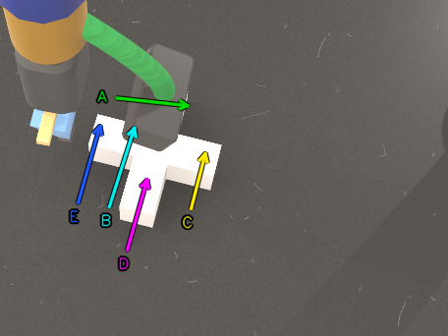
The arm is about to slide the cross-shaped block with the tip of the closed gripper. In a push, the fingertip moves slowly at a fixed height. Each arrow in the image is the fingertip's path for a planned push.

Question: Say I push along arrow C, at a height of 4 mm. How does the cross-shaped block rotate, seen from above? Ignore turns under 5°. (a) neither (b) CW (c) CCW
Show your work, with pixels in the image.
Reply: The push goes from [191, 208] to [205, 153].
In the image, it goes mostly up.
The center of mass is at [154, 152]. Projected to the push's height, it's at [154, 158].
The push's line passes right of the center of mass.
Pushing up, right of the center of mass, turns it counterclockwise.
Answer: c
